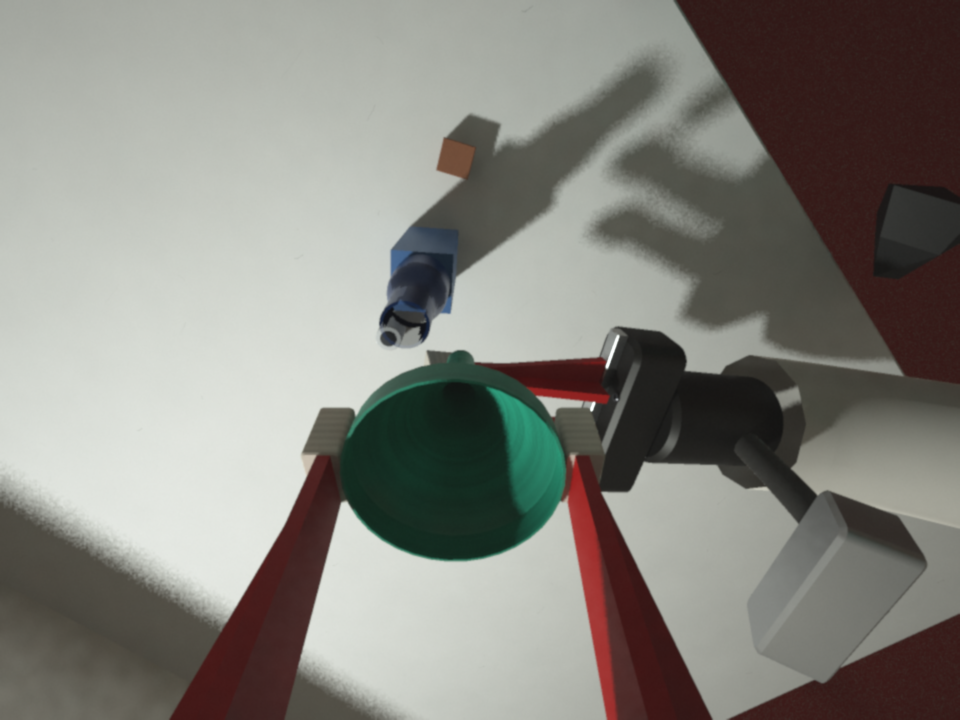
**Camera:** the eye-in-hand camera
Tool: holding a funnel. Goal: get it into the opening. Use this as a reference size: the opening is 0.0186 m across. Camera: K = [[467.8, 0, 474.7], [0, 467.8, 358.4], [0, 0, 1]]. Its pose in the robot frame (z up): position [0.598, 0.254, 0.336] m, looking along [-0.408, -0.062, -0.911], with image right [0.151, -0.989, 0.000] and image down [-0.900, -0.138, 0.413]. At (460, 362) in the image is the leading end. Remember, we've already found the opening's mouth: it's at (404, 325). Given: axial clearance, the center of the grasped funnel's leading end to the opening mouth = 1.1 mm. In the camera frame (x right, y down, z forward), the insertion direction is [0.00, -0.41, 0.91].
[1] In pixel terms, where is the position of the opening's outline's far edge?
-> (401, 345)
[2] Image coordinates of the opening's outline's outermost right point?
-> (426, 329)
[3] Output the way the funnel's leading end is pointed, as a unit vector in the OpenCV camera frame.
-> [0.00, -0.41, 0.91]
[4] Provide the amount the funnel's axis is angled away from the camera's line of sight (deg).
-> 25
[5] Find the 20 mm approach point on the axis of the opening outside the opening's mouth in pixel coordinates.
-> (397, 343)
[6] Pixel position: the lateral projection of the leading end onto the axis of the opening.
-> (404, 326)
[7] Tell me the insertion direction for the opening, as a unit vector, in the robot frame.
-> [0.00, 0.00, -1.00]
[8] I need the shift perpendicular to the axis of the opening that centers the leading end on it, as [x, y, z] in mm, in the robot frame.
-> [13.0, 25.8, 0.0]
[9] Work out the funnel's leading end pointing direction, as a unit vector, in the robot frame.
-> [0.00, 0.00, -1.00]
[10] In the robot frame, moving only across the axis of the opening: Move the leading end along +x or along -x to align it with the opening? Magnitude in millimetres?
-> 13.0 mm +x
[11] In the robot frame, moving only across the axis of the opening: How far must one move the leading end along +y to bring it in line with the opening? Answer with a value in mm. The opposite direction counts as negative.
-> 25.8
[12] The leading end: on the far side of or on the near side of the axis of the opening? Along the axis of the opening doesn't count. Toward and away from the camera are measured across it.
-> Far side
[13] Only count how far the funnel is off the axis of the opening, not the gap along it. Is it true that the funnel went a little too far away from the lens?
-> Yes
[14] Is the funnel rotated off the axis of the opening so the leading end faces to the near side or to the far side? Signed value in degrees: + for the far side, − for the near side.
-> 0
